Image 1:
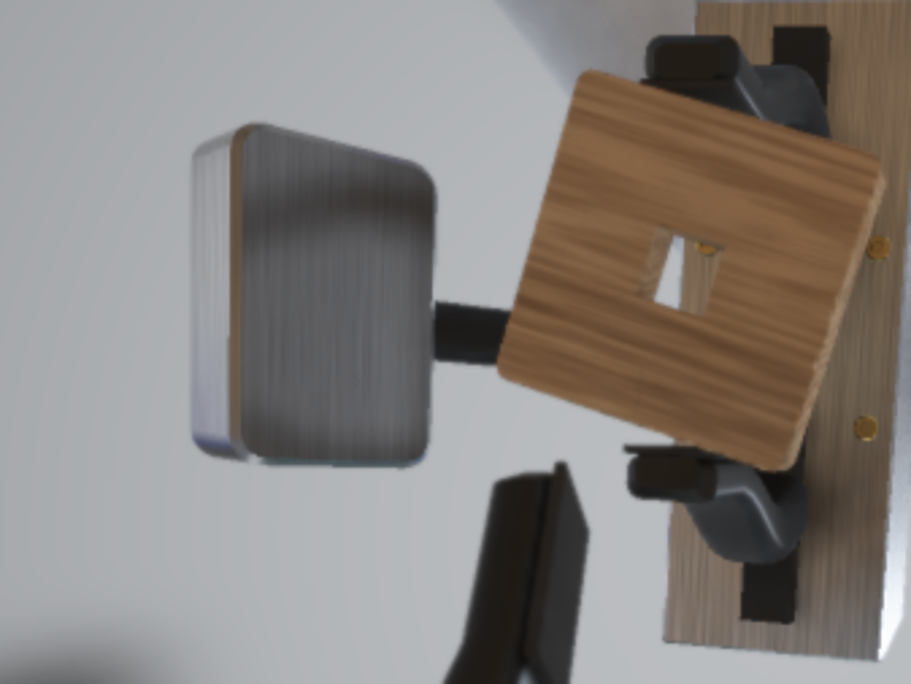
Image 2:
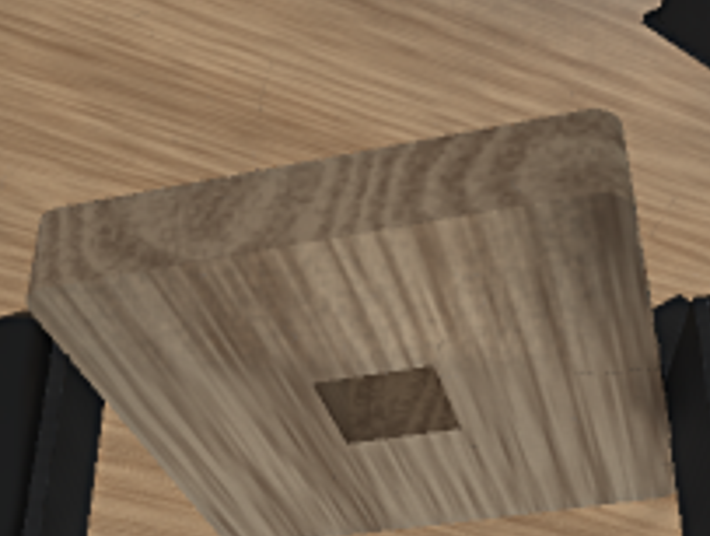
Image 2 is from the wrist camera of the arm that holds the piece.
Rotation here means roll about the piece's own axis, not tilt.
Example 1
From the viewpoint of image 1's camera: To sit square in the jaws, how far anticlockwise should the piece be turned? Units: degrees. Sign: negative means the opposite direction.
+15.0
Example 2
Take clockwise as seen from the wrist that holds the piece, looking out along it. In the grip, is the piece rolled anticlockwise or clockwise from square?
anticlockwise
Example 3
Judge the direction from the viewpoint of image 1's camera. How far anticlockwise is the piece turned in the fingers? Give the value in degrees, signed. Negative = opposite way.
-15.0
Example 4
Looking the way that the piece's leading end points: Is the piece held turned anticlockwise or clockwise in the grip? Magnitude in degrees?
15.0 deg anticlockwise
